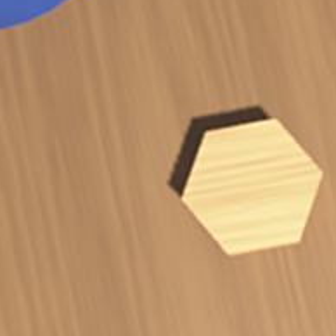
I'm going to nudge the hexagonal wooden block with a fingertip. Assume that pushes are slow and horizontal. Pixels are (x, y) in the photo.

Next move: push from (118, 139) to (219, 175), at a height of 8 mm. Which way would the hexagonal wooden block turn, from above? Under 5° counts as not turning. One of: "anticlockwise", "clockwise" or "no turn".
no turn

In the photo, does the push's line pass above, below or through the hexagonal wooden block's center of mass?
Through it

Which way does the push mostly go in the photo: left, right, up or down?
right
